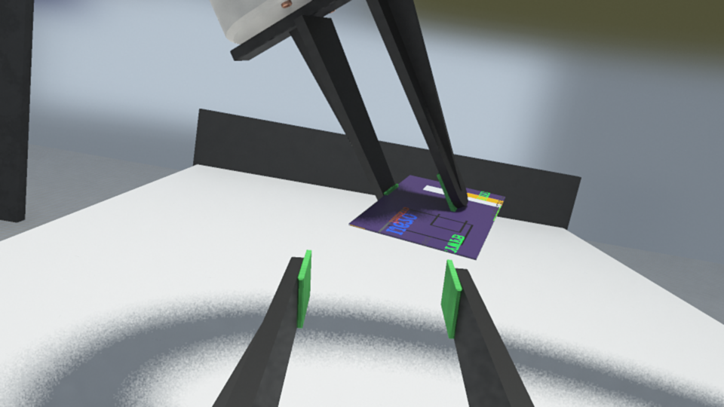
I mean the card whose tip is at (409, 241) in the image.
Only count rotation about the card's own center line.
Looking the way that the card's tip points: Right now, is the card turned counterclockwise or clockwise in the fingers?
counterclockwise
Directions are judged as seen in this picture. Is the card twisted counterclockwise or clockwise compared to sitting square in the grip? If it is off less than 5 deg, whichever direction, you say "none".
clockwise
